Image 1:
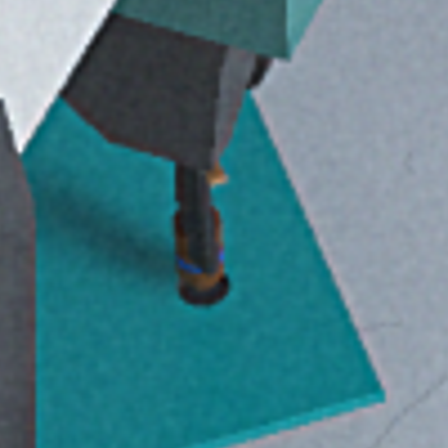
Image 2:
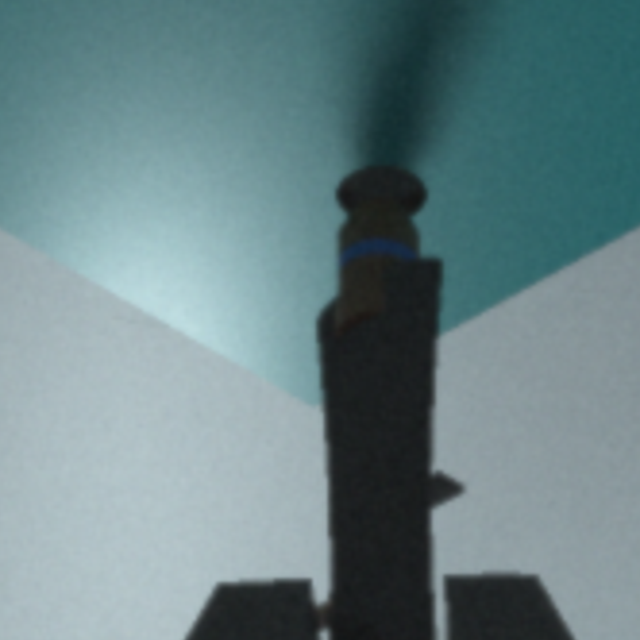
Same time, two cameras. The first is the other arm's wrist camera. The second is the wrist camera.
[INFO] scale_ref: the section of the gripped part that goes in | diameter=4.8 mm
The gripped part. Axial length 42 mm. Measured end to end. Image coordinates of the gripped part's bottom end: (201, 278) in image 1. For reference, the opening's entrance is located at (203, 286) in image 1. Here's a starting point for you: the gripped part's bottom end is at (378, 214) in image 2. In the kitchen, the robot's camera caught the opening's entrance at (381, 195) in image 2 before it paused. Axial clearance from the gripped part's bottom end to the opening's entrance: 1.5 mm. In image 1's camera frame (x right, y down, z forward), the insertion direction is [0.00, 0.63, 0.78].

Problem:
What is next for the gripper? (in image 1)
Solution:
It's lined up and straight, so push it straight in.
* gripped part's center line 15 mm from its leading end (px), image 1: (193, 181)
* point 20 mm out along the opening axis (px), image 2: (382, 475)
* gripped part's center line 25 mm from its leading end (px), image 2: (380, 580)
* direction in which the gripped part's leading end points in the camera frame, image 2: [-0.03, -0.89, 0.45]
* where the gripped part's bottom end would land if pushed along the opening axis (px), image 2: (378, 195)
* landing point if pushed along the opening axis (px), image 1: (202, 287)
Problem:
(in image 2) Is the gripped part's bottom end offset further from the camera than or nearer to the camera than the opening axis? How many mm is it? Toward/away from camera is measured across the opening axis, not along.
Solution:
0.0 mm
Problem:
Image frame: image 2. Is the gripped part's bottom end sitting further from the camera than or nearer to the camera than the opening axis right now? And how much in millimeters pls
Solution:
0.0 mm
